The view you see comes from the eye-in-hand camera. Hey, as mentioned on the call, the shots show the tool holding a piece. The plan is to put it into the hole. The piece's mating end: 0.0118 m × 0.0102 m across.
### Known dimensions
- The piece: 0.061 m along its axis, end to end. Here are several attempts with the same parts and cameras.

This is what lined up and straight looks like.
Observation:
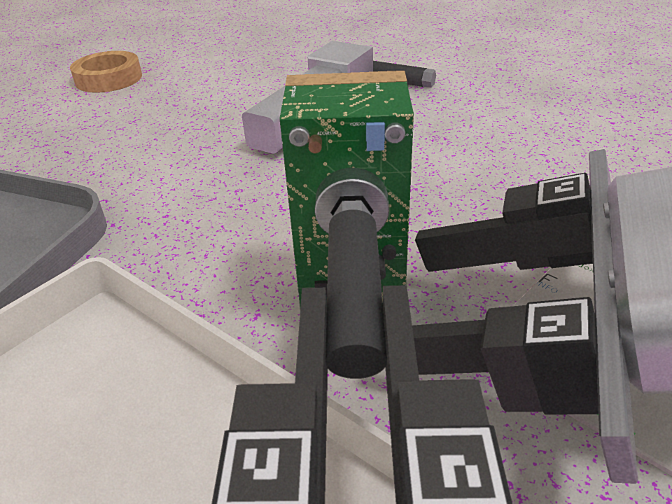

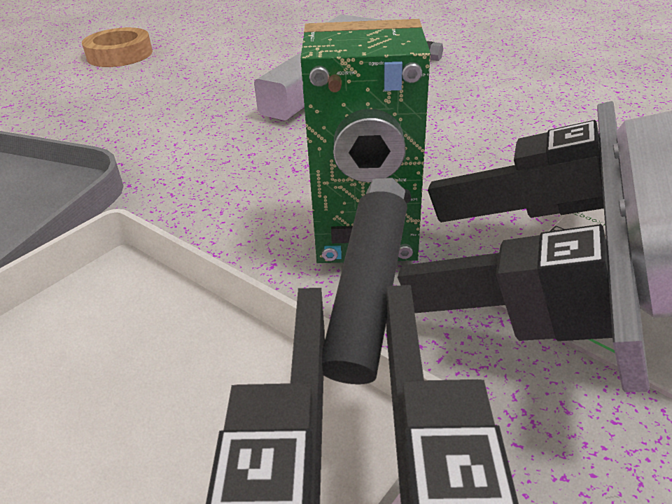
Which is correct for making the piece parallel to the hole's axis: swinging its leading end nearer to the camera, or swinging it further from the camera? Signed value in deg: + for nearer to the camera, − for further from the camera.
-13
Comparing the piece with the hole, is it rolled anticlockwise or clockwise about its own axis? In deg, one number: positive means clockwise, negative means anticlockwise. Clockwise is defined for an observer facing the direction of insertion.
-11
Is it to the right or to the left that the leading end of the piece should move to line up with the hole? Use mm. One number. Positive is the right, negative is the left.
-3.9
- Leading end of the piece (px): [385, 190]
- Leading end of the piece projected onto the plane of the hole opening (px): [382, 156]
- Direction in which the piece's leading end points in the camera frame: [0.20, -0.78, 0.58]

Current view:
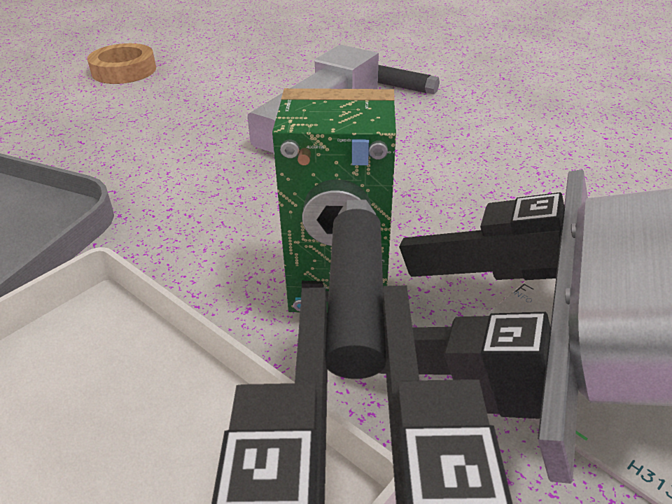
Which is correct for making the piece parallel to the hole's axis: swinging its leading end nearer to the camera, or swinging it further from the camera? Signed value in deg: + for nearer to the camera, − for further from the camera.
0
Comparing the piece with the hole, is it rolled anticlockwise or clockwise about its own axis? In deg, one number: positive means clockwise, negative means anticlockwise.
-2
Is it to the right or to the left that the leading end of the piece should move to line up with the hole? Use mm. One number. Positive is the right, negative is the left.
-6.5
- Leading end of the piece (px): [356, 213]
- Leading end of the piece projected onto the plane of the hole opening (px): [357, 193]
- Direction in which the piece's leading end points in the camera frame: [0.04, -0.63, 0.77]

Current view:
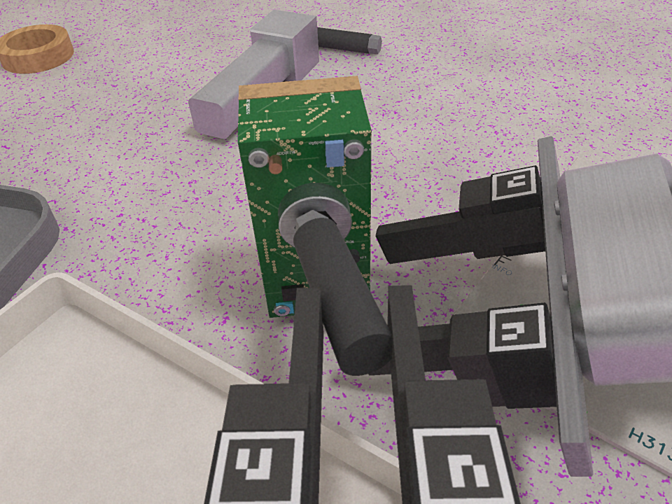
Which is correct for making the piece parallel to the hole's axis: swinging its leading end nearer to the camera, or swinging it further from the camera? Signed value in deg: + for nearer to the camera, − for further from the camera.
10
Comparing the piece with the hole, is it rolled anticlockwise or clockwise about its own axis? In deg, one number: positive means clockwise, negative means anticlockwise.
-20
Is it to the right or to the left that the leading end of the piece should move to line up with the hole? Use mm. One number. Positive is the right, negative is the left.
1.4
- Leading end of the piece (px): [311, 225]
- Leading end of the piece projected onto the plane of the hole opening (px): [310, 221]
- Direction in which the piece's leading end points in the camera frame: [-0.25, -0.54, 0.81]
